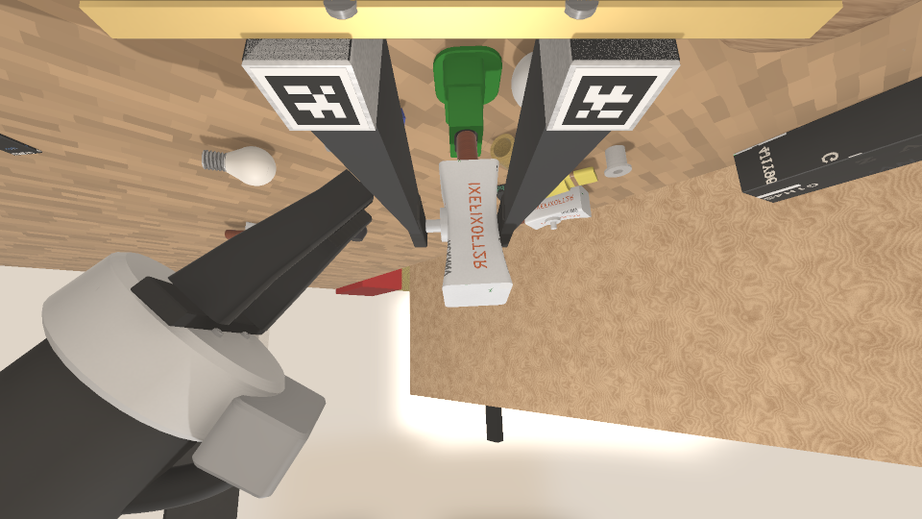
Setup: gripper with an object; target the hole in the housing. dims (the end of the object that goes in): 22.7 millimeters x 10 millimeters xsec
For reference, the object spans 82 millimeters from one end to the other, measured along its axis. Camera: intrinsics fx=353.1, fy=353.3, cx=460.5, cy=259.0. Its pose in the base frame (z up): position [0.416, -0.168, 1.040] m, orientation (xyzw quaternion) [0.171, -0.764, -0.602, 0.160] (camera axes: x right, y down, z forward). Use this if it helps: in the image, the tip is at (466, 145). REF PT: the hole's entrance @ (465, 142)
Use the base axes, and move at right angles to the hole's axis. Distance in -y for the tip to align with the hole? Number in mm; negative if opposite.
-3.9

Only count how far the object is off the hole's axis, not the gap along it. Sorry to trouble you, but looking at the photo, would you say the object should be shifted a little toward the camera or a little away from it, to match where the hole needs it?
away

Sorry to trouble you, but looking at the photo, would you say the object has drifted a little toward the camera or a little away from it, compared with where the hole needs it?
toward

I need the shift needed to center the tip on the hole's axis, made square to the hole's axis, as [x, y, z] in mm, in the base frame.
[-2.1, 3.9, 0.0]

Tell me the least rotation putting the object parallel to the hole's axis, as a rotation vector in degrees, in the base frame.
[-10, -4, 0]

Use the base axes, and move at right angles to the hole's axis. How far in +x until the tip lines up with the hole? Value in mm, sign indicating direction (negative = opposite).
-2.1

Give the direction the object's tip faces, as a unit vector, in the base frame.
[-0.08, 0.17, -0.98]

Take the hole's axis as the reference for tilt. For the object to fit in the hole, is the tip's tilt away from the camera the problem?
Yes

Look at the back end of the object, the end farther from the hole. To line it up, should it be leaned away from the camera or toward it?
Away
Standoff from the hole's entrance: 4.4 mm
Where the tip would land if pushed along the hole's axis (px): (465, 138)
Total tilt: 10.7 degrees
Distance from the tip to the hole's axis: 4.4 mm
